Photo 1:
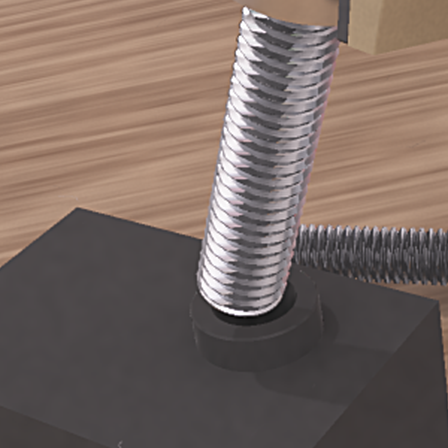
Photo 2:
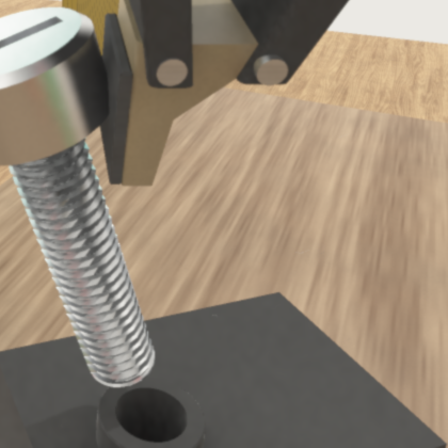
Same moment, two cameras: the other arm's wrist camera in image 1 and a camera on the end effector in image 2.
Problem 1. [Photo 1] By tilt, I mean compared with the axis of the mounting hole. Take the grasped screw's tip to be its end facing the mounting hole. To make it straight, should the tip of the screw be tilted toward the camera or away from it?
The tip should be tilted 12° toward the camera.
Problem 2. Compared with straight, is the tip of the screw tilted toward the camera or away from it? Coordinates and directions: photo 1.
The tip is tilted 12° away from the camera.
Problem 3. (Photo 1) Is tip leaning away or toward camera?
away
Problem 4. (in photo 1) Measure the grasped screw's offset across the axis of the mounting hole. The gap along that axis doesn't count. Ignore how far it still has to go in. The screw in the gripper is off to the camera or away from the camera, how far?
To the camera, 9 mm.
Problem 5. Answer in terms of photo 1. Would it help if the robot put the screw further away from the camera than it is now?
Yes
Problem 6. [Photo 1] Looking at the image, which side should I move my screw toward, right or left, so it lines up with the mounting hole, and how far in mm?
Right, 2 mm
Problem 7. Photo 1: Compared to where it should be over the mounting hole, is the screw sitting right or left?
left
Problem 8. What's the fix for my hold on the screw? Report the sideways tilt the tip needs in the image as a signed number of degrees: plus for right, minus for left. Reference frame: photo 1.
15°
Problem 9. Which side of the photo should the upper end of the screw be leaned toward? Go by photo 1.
The left.
